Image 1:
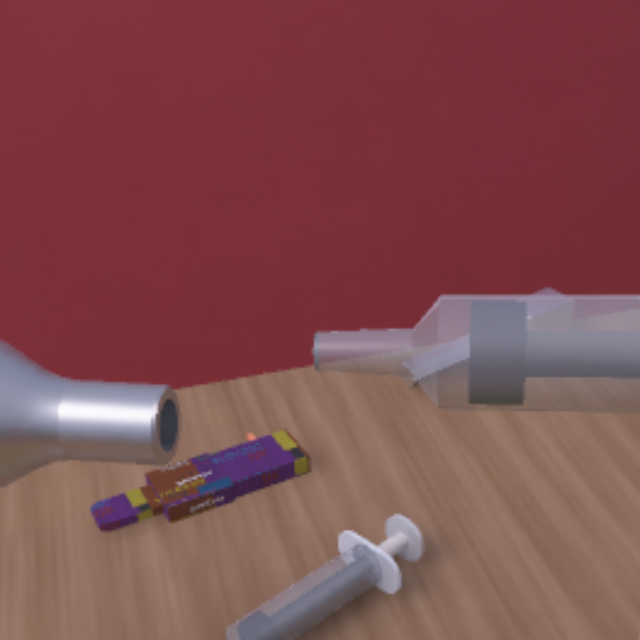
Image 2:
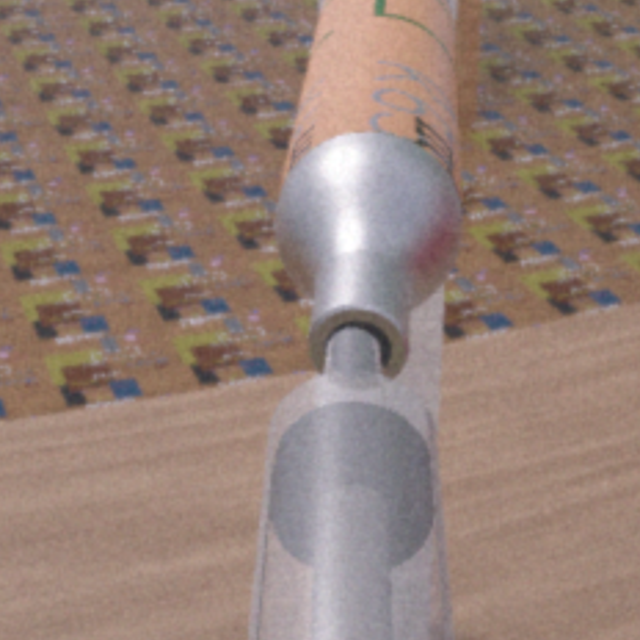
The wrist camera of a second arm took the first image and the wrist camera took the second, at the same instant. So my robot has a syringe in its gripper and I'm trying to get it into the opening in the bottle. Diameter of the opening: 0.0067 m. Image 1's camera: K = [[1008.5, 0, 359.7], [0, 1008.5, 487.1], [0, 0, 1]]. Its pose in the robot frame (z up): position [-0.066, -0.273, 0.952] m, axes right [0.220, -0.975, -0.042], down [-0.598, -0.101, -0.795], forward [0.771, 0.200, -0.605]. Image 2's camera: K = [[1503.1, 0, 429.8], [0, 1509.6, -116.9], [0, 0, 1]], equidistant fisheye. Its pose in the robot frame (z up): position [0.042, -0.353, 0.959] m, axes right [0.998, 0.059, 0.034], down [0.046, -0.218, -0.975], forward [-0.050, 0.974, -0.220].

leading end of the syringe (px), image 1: (316, 351)
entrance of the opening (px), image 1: (168, 425)
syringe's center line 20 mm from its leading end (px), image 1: (492, 353)
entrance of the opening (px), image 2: (357, 349)
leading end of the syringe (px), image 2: (353, 350)
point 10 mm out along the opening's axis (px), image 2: (353, 403)
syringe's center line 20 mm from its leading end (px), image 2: (352, 485)
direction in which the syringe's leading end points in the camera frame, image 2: [-0.04, -0.20, 0.98]
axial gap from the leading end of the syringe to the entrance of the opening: 19.5 mm
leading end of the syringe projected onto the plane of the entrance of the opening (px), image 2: (362, 247)
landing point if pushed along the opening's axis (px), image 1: (154, 343)
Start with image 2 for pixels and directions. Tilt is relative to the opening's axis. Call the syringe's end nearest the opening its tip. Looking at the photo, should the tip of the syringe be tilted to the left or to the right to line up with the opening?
To the right.
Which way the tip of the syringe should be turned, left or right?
It should be turned to the right.
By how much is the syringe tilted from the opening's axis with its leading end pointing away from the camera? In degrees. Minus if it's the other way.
1
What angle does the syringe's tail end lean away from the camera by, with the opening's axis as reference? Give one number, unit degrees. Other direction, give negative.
-1
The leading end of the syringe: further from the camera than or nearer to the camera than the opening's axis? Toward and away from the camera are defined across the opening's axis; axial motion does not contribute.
nearer
